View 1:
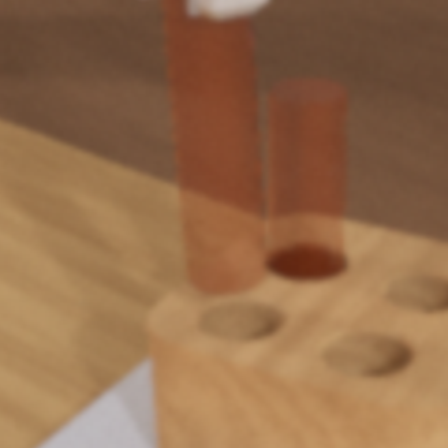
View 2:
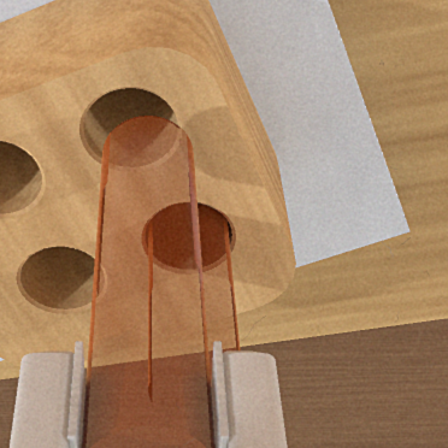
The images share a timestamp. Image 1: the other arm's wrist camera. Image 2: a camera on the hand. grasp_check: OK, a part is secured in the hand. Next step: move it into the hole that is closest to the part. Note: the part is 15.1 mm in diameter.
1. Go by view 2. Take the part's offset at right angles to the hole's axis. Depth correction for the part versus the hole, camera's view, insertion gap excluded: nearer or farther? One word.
farther

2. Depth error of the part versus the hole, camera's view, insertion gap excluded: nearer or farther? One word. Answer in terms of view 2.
nearer

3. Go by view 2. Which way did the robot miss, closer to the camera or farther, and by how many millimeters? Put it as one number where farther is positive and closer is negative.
-0.7 mm

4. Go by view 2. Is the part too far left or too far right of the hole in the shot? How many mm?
Right, 3.0 mm

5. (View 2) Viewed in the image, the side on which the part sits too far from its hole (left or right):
Right

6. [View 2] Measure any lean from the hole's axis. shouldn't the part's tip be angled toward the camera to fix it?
yes

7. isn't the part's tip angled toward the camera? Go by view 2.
no

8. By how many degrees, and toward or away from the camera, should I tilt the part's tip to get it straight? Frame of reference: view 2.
3 degrees, toward the camera.
